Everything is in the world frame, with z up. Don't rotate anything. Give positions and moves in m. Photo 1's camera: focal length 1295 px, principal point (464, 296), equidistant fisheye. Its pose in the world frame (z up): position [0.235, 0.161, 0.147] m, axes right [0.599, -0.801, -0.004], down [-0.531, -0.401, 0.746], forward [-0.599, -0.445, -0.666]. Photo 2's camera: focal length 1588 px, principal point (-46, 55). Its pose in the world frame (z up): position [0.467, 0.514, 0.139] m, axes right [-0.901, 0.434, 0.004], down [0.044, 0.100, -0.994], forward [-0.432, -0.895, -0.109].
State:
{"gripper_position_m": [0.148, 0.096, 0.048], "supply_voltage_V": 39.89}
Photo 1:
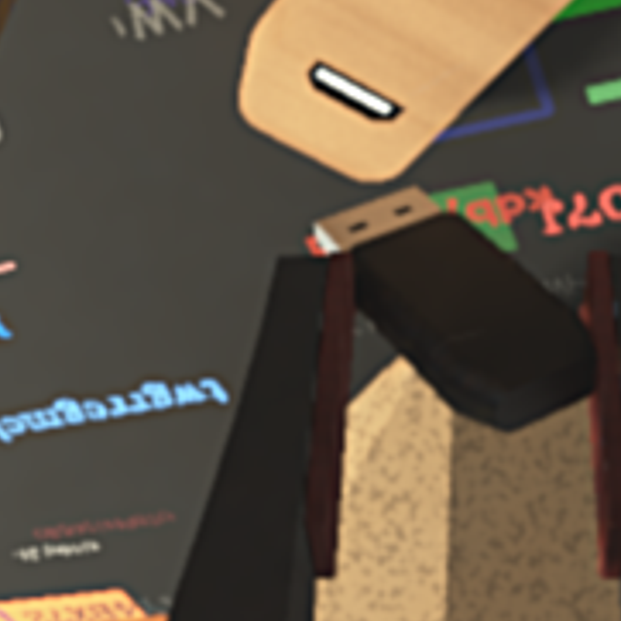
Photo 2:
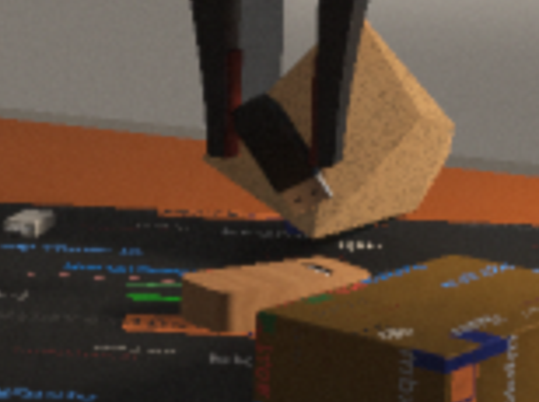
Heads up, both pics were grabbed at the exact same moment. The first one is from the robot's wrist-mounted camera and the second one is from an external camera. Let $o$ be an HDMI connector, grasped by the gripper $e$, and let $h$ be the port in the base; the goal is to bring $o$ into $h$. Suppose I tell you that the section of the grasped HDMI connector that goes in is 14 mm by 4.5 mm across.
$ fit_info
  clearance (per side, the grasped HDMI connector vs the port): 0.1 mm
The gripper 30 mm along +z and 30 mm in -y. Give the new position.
[0.148, 0.066, 0.078]
